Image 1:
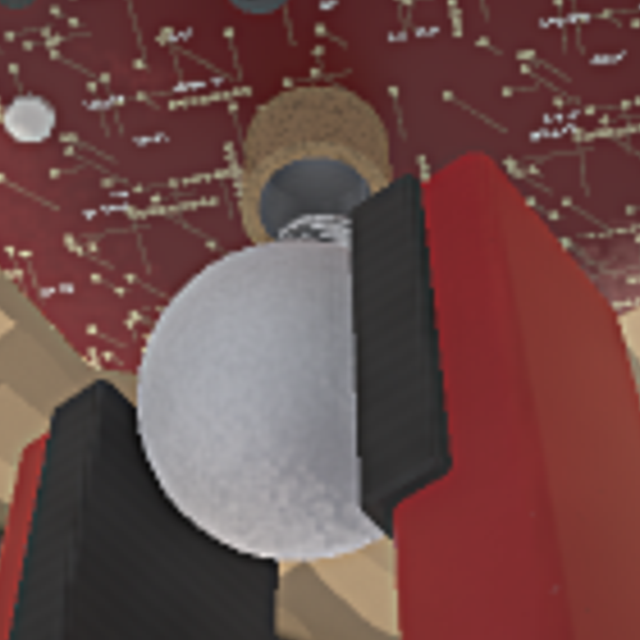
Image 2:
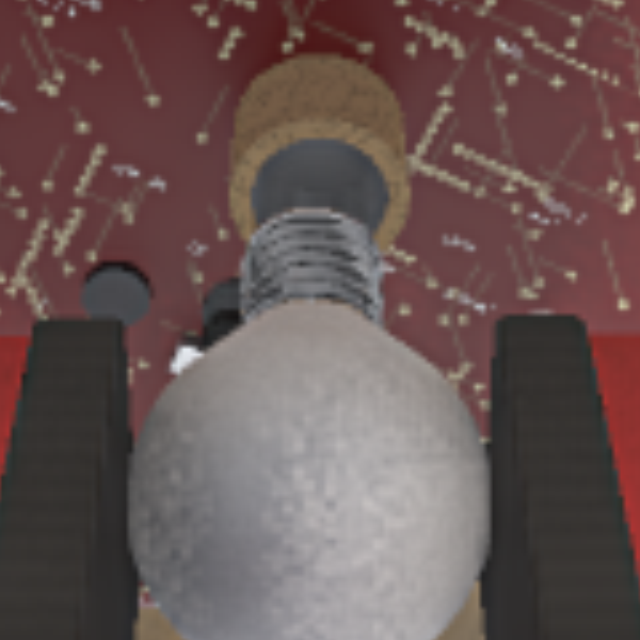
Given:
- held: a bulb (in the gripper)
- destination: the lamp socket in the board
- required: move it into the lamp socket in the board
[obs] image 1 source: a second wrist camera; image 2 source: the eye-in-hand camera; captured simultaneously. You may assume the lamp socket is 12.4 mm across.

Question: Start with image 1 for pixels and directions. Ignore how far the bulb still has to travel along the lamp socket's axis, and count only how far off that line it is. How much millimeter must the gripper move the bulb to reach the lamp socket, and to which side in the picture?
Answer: 1.0 mm to the left
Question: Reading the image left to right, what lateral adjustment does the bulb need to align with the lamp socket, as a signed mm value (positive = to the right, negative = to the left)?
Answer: -1.0 mm
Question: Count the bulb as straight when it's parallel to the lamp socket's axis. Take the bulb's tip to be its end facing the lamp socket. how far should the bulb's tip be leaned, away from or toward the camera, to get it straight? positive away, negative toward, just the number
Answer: -8°
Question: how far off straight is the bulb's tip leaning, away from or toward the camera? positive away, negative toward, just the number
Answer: +8°
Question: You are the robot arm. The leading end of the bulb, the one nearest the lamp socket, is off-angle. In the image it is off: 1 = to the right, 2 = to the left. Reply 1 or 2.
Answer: 1
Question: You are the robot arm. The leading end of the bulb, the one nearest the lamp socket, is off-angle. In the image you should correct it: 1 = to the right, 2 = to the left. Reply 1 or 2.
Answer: 2
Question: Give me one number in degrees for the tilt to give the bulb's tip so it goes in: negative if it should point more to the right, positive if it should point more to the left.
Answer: +5°
